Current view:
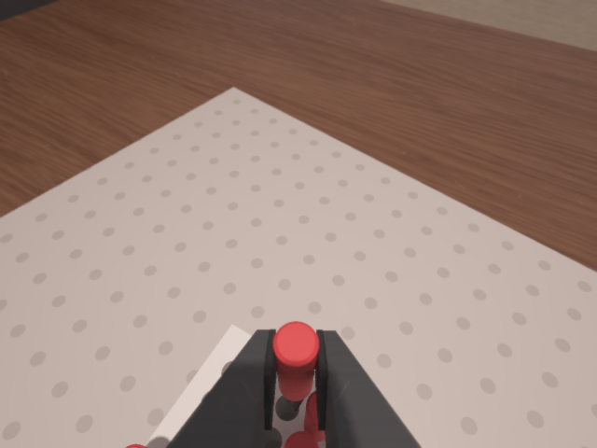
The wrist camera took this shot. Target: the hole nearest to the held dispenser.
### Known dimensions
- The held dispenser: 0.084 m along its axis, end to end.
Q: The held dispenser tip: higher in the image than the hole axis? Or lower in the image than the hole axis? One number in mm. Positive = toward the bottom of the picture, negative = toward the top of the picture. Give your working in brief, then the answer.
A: Lower end at (295, 408), hole at (287, 407)
Gap along the axis ≈ 4.4 mm
Pushed straight in, it lands at (295, 410)
Its miss has a component of 3.2 px toward the bottom of the picture
Scale that way ≈ 2.41 px/mm
Offset = 3.2 / 2.41 = 1.3 mm
=> 1.3
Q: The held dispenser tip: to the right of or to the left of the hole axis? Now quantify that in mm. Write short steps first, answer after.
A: Lower end at (295, 408), hole at (287, 407)
Gap along the axis ≈ 4.4 mm
Pushed straight in, it lands at (295, 410)
Its miss has a component of 7.9 px to the right
Scale that way ≈ 2.17 px/mm
Offset = 7.9 / 2.17 = 3.6 mm
=> 3.6 mm right
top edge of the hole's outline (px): (287, 394)
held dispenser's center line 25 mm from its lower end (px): (295, 395)
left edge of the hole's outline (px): (275, 407)
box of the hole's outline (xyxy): [275, 394, 299, 421]
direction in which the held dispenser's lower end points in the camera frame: [-0.01, 0.62, 0.78]
